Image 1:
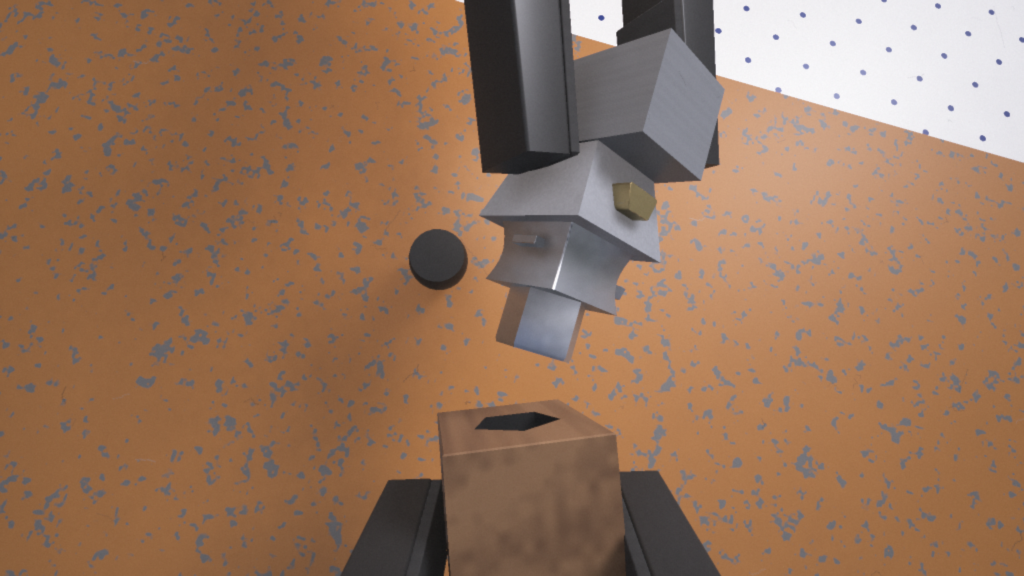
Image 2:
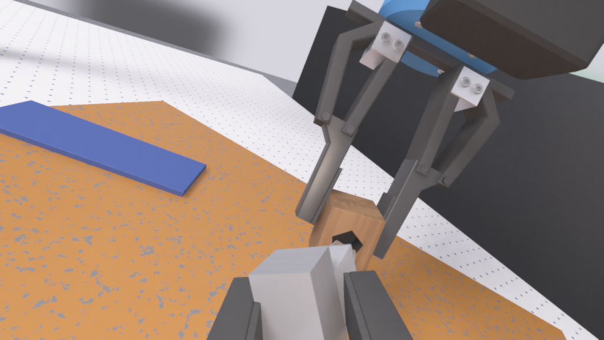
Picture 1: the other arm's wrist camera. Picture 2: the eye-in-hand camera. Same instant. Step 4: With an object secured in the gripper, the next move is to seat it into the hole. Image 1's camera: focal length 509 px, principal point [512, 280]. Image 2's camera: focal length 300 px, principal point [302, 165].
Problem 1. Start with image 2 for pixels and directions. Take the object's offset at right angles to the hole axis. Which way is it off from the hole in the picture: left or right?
Left

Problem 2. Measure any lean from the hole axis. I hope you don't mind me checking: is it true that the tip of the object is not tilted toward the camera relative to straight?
Yes

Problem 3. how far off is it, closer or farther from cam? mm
closer, 2.5 mm

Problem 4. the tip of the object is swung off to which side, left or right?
right

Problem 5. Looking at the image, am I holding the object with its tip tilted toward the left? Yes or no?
No
